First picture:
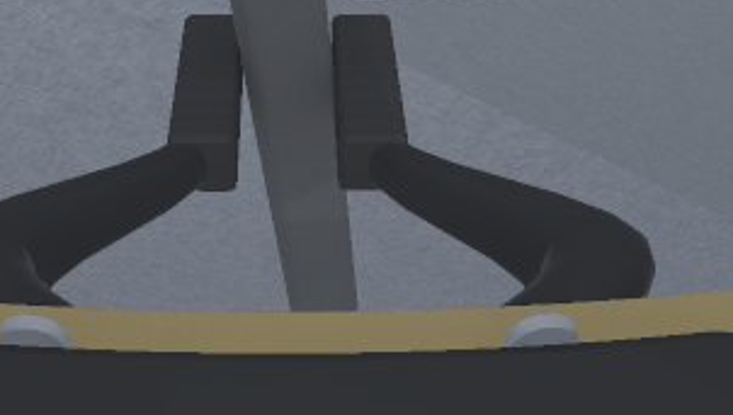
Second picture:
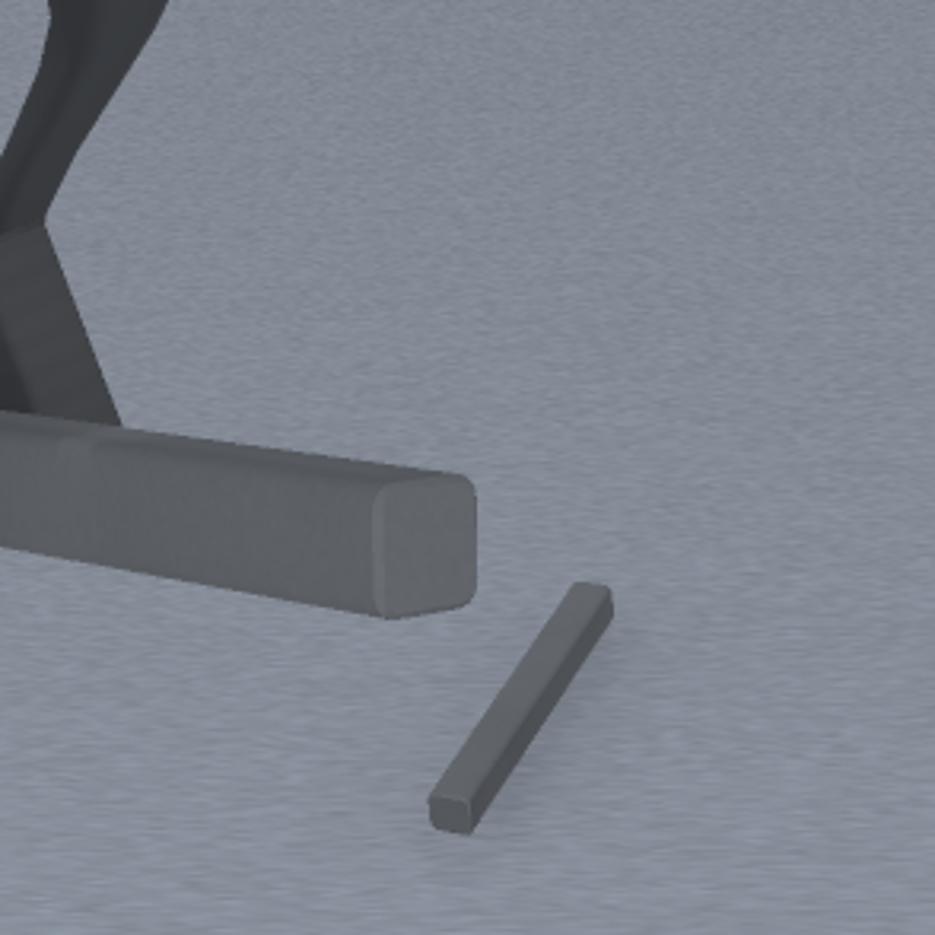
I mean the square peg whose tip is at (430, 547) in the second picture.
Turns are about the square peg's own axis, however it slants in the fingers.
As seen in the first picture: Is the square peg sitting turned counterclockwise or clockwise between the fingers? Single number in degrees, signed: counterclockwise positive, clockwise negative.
17.7
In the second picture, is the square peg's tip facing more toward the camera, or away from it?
Toward
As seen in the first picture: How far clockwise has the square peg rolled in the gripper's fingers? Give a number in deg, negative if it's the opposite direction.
-17.7
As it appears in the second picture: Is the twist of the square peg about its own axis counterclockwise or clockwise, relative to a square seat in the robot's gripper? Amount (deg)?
Clockwise, 17.7 degrees
